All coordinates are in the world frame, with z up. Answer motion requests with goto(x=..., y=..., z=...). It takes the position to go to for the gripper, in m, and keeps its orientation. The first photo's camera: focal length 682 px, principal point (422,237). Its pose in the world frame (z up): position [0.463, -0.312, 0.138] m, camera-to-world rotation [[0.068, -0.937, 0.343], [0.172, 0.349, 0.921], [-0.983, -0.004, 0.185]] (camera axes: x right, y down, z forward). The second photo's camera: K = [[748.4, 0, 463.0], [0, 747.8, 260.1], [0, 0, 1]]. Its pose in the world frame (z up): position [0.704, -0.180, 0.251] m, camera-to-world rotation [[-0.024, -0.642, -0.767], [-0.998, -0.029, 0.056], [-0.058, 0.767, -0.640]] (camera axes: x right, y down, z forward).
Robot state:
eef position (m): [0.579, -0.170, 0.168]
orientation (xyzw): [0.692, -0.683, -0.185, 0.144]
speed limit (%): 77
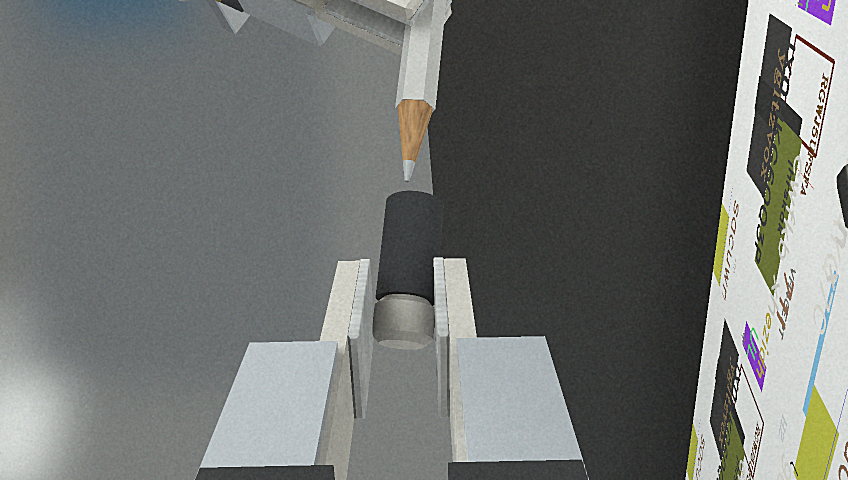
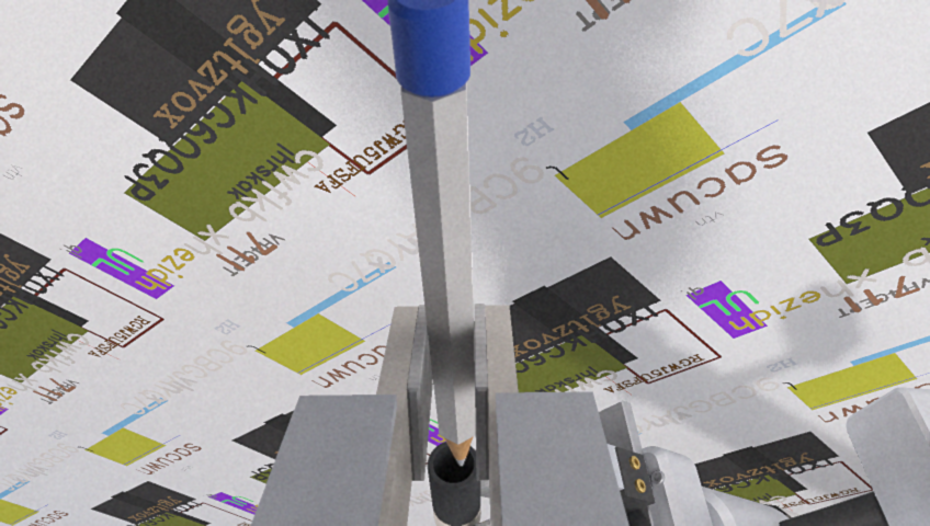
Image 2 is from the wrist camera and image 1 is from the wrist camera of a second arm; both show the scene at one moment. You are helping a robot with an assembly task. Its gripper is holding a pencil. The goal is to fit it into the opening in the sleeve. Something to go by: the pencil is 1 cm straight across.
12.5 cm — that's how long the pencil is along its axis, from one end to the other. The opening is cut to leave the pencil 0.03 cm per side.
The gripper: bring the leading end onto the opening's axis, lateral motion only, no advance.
goto(x=0.579, y=-0.168, z=0.166)
